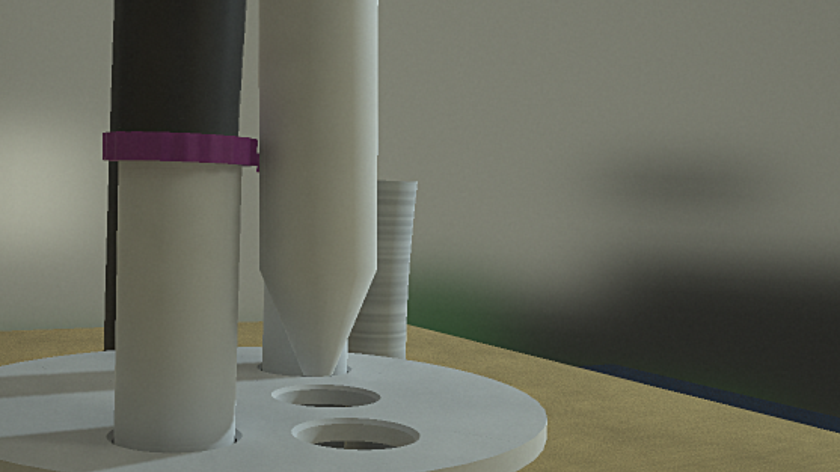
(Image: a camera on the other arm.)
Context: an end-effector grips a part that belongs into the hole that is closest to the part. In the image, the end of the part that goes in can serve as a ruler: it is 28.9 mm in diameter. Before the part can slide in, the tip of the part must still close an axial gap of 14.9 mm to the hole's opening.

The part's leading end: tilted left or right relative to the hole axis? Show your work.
Leading end at [318, 374]
50 mm back along its center line: [318, 171]
If it were straight, that would be at [324, 171]
The difference has a component of 6.4 px left
At about 4.09 px/mm, that's 6.4 / 4.09 = 1.6 mm
Its rear end leans asin(1.6 / 50) = 2° that way, so its leading end points right
Final answer: Right
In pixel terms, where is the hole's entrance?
[355, 432]
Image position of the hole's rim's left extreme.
[296, 430]
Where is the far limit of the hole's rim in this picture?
[355, 419]
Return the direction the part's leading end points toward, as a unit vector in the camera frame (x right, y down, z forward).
[0.00, 1.00, 0.06]
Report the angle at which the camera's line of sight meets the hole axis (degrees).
76°
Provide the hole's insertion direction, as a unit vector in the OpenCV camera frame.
[-0.03, 1.00, 0.08]
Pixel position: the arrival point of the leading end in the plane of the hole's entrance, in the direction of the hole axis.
[316, 433]
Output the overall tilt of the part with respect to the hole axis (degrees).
2°
